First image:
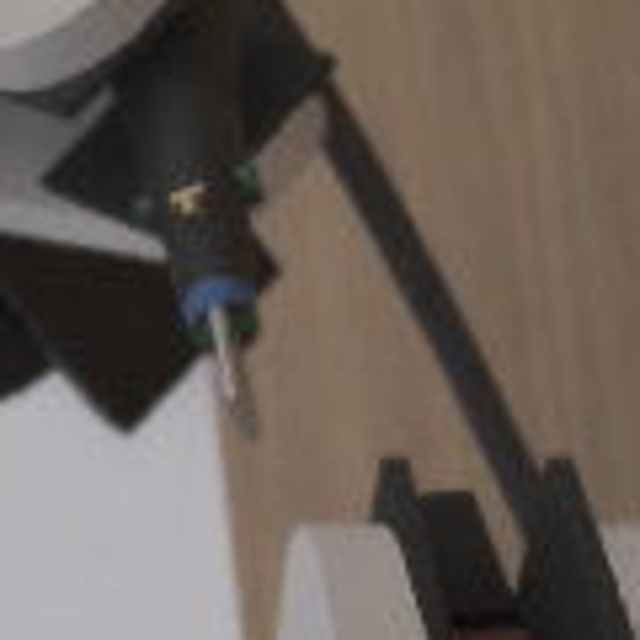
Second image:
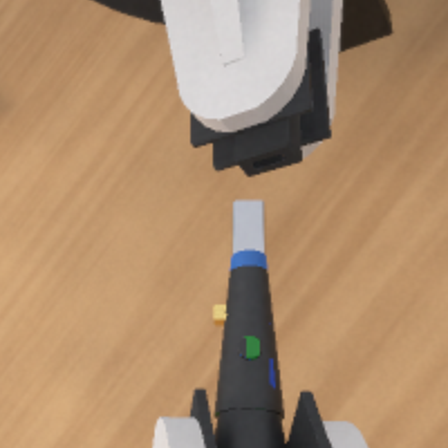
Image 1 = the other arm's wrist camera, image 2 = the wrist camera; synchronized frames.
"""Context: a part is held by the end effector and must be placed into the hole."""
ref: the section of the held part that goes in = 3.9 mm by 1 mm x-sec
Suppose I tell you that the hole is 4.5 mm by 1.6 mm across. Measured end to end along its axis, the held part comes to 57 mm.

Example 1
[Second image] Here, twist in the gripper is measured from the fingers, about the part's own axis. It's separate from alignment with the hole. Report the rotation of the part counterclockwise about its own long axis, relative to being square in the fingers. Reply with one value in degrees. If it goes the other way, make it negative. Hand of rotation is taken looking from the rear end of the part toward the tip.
11
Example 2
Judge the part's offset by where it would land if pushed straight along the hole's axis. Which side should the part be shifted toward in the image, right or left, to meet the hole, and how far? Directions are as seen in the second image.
Right, 2.6 mm
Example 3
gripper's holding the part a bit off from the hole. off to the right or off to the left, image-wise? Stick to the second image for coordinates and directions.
to the left
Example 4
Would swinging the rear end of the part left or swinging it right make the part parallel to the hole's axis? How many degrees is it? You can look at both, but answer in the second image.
1 deg right
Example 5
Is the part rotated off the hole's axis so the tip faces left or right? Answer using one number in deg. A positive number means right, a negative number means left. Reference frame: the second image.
1
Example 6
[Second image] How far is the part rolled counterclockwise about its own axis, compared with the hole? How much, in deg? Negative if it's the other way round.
-24
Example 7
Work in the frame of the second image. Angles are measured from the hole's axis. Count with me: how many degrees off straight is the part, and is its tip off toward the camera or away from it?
3 degrees, toward the camera.
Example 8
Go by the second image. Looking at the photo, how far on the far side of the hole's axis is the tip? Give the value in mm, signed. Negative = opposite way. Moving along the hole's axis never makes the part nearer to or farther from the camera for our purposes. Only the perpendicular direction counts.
-6.2
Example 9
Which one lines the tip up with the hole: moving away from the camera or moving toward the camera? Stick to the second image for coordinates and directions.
away
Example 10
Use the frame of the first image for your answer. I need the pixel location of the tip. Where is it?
(243, 419)
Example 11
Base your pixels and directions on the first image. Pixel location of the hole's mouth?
(412, 545)
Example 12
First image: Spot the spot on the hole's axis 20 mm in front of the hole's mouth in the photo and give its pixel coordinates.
(329, 304)
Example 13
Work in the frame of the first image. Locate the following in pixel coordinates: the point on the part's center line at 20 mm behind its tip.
(200, 199)
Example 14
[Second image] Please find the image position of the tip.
(248, 202)
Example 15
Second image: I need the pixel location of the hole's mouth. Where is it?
(268, 162)
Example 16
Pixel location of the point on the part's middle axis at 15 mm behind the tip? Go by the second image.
(248, 315)
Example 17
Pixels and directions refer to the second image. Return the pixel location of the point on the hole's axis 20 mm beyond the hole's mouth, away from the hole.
(273, 296)
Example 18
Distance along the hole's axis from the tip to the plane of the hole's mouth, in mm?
10.0 mm
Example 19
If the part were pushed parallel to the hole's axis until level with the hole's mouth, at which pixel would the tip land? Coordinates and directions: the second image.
(246, 135)
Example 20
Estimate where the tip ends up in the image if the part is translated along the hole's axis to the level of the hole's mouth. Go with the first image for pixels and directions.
(278, 549)
